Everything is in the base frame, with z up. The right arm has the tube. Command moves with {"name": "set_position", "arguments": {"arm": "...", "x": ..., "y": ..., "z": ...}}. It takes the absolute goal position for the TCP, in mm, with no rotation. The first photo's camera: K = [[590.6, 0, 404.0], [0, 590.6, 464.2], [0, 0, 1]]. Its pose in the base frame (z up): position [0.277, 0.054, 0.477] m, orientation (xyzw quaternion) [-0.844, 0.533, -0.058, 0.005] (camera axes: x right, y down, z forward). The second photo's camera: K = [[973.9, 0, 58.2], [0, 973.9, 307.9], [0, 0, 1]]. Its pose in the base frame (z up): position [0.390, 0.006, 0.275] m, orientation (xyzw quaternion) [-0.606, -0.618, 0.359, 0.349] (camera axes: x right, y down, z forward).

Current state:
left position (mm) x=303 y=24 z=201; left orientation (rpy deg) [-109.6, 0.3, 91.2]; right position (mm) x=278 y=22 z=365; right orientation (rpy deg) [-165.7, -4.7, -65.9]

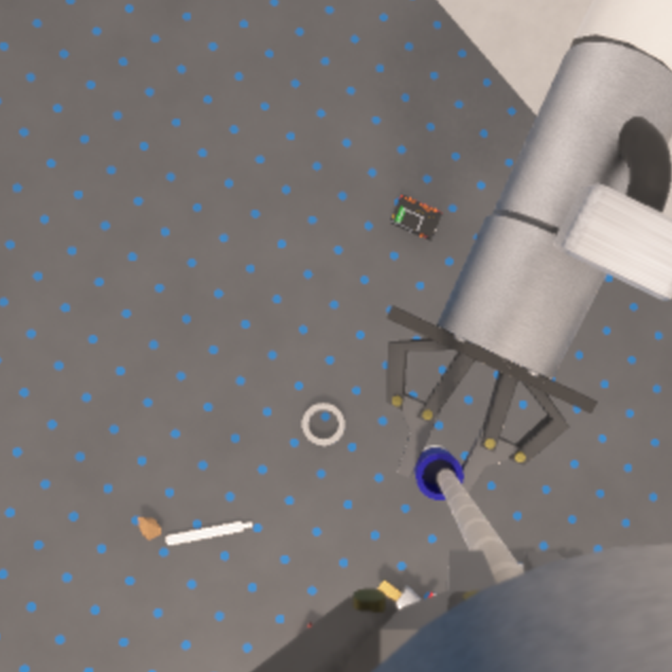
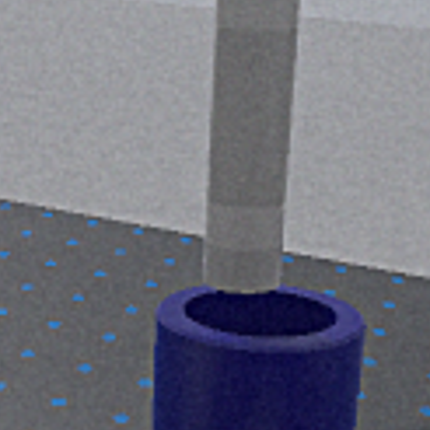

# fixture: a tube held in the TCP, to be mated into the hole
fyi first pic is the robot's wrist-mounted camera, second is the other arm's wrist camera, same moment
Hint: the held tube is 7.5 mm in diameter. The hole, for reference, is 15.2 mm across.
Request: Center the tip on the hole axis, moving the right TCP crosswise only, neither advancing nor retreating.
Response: {"name": "set_position", "arguments": {"arm": "right", "x": 277, "y": 24, "z": 365}}

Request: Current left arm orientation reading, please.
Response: [-109.6, 0.3, 91.2]
